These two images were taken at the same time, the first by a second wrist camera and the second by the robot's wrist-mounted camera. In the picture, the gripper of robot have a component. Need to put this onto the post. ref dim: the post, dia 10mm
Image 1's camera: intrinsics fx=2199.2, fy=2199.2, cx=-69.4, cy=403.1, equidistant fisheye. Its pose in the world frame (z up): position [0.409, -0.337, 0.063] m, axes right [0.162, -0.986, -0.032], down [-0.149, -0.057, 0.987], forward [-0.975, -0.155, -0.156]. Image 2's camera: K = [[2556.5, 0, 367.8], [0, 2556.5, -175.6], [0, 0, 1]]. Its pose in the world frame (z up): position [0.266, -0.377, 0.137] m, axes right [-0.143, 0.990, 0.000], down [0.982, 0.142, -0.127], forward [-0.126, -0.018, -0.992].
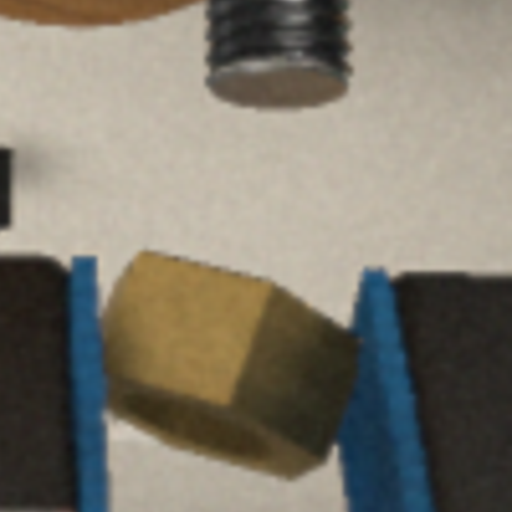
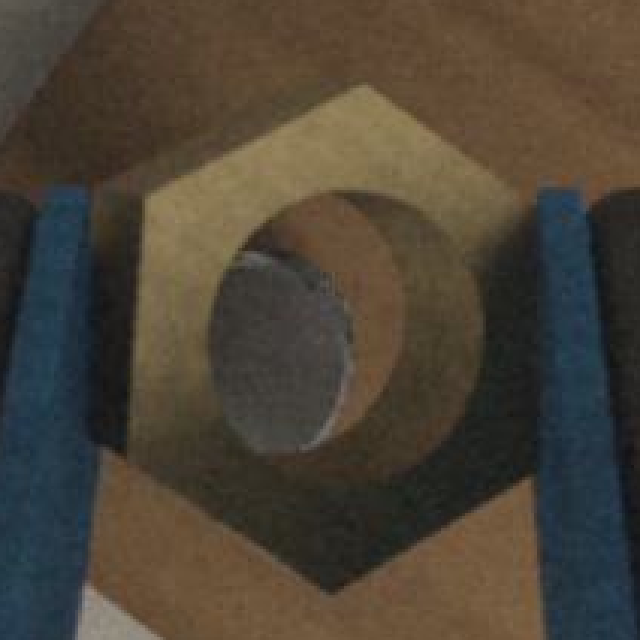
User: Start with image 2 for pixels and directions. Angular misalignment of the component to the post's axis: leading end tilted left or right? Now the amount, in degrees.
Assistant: Left, 20 degrees
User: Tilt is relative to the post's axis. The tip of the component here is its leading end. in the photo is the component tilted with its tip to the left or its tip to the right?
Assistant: left
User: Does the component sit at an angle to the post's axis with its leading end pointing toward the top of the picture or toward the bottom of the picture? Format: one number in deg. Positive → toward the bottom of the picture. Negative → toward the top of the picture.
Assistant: -1
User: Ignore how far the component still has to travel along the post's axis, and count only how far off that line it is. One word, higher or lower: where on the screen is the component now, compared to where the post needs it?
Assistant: higher
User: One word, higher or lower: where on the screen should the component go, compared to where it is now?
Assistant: lower
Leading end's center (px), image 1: (240, 308)
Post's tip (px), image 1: (278, 90)
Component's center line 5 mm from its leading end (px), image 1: (214, 378)
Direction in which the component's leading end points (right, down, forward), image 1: [0.36, -0.91, 0.18]
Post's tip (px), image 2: (243, 367)
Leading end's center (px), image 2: (278, 317)
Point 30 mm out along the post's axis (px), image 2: (200, 441)
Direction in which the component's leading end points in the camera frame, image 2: [-0.33, 0.10, 0.94]
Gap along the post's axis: 14.2 mm
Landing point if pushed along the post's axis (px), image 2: (289, 297)
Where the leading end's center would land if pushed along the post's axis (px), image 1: (240, 102)
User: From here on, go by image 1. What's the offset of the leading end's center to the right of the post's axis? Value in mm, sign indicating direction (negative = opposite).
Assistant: -2.5
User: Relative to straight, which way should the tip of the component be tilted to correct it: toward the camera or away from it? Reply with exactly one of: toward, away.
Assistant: toward
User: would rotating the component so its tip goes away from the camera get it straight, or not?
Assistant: no
